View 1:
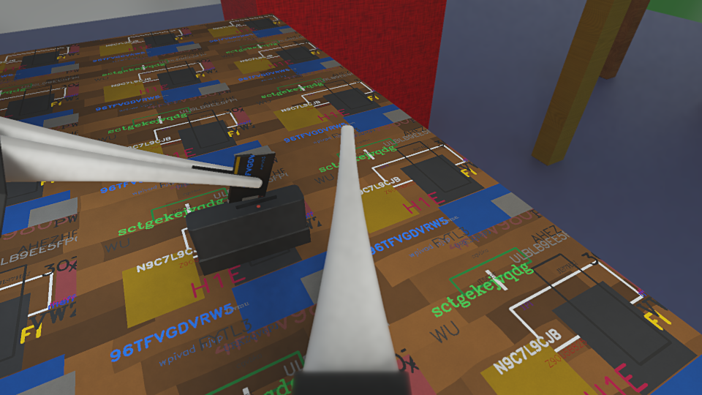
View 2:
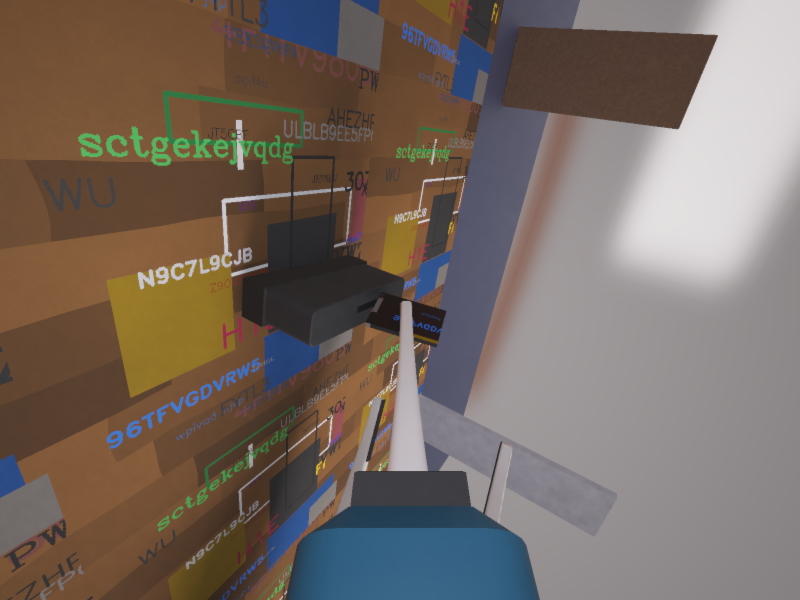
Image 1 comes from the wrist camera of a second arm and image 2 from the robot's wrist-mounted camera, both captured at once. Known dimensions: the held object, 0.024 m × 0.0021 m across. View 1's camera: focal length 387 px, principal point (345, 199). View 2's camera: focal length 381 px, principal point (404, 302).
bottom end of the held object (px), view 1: (246, 199)
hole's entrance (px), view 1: (256, 202)
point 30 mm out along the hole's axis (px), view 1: (248, 161)
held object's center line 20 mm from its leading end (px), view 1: (252, 171)
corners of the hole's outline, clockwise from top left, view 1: (235, 206), (276, 195), (277, 198), (236, 209)
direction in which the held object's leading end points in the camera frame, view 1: [-0.31, 0.78, 0.55]
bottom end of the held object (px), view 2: (373, 308)
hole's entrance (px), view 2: (373, 303)
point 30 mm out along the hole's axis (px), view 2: (429, 326)
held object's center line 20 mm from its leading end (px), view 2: (416, 320)
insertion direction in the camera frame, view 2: [-0.85, -0.34, 0.41]
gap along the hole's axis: 3.9 mm
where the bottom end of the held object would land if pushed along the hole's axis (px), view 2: (366, 305)
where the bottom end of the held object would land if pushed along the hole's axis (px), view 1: (247, 204)

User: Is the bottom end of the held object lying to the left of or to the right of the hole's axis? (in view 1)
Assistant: left

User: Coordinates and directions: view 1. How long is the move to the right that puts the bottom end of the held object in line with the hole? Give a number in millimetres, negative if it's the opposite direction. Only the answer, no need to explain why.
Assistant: 5.4

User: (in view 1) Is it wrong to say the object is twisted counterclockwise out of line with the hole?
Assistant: No

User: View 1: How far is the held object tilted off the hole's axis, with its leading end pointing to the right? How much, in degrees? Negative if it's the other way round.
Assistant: -19

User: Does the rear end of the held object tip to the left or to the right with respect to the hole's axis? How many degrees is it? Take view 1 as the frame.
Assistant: 19° right
